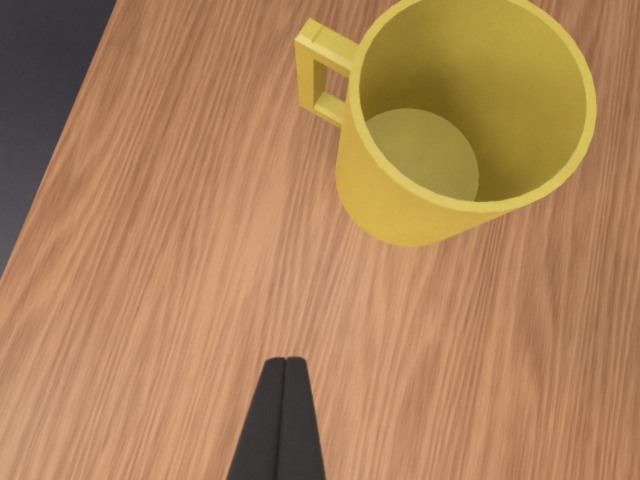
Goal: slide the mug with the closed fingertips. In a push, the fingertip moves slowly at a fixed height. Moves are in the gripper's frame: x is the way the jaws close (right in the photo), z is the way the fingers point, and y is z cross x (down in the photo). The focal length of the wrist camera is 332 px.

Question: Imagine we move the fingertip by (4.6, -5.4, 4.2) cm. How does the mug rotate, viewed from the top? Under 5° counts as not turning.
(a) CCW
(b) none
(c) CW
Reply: b

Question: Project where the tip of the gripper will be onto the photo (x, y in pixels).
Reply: (411, 158)

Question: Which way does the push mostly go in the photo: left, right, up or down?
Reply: up

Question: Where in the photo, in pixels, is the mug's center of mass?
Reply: (417, 144)

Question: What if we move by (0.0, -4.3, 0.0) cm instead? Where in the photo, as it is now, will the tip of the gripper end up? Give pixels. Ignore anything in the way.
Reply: (275, 249)

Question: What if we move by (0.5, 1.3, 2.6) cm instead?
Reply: (305, 334)

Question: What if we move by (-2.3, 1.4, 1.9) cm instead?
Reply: (233, 351)

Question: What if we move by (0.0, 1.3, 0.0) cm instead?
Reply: (289, 390)

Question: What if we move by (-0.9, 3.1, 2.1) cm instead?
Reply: (273, 376)

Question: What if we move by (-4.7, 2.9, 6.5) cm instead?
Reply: (208, 307)
